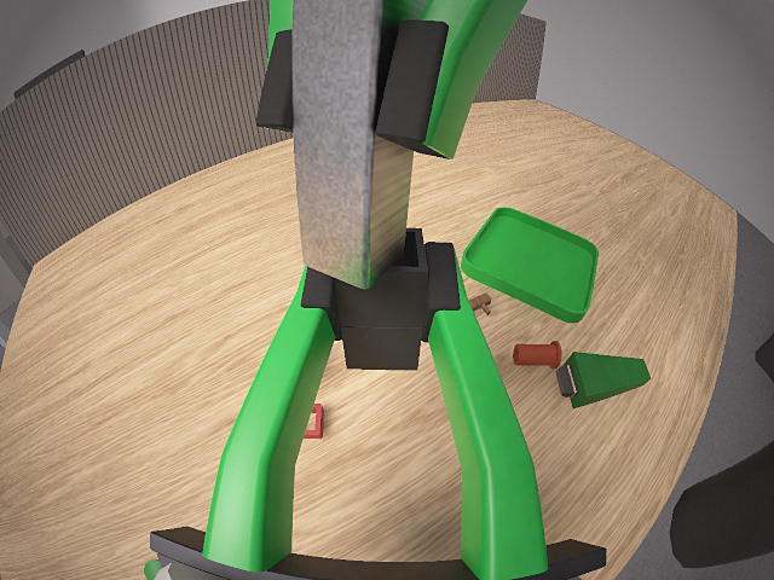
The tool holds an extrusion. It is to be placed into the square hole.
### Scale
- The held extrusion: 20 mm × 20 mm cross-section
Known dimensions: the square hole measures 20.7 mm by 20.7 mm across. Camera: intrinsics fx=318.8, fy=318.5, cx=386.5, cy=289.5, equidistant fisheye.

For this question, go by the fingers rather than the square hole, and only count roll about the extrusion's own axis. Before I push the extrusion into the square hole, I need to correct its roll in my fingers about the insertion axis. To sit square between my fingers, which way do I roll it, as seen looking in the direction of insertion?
Counterclockwise

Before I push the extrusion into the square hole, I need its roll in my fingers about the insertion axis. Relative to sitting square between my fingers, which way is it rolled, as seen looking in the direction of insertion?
Clockwise

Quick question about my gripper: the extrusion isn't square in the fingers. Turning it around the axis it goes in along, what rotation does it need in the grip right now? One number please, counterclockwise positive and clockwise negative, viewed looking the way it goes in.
3.2°

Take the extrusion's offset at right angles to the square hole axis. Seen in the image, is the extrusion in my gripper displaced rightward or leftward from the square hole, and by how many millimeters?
Leftward, 7.8 mm

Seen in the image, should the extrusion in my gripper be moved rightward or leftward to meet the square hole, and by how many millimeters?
Rightward, 7.8 mm

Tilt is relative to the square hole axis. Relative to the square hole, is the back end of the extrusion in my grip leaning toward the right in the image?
Yes

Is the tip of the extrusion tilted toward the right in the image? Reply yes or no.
no

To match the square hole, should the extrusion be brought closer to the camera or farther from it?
Farther

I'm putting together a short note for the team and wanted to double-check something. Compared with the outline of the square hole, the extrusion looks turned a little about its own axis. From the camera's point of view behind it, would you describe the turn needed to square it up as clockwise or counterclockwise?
Counterclockwise
